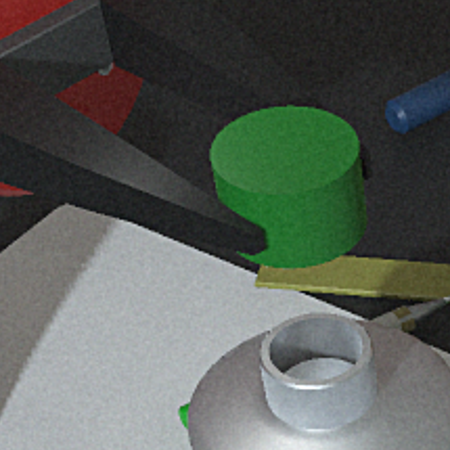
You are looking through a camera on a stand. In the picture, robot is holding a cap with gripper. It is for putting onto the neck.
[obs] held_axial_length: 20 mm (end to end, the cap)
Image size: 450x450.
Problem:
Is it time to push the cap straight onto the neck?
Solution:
Yes. It's lined up and straight, so guide it straight on.
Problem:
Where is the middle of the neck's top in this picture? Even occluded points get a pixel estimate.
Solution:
[315, 348]
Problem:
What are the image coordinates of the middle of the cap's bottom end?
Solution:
[296, 224]
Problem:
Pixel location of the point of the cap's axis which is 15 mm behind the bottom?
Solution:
[288, 169]
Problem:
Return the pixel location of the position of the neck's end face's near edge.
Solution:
[321, 385]
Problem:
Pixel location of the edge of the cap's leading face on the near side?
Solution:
[303, 268]
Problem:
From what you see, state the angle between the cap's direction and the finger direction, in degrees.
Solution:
90.0
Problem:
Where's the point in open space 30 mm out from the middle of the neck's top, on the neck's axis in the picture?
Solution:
[300, 252]
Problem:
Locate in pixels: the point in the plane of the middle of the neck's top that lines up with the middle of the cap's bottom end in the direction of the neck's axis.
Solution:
[315, 349]
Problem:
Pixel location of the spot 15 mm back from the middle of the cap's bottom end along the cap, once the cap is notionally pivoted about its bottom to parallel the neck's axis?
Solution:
[287, 169]
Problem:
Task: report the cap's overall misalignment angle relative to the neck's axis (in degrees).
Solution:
0.1
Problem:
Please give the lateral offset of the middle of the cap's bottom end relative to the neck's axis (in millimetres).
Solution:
0.1
